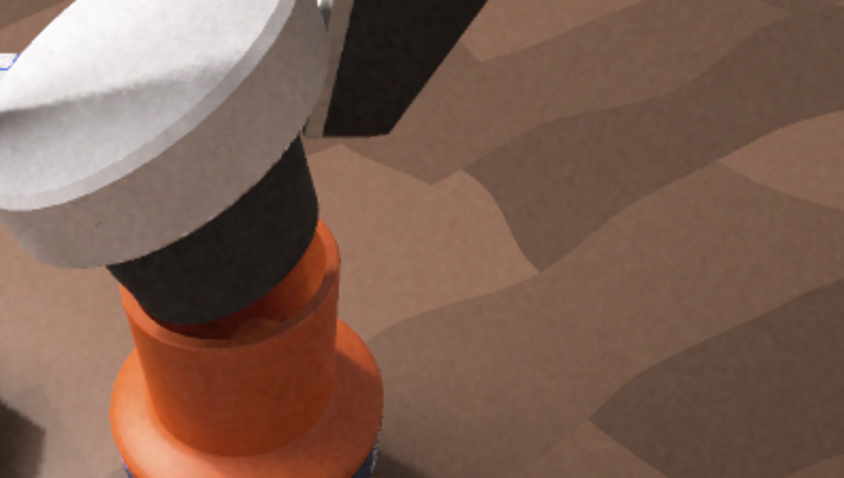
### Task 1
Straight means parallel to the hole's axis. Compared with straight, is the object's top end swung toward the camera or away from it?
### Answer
The top end is swung away from the camera.

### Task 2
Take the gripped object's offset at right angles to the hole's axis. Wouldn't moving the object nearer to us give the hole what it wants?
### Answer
No

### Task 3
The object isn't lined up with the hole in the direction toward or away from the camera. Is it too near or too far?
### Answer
Too near

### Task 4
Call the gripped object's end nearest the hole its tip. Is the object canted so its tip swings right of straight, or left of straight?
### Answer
Right

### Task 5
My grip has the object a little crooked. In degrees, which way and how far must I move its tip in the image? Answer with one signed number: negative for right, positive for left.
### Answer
19°
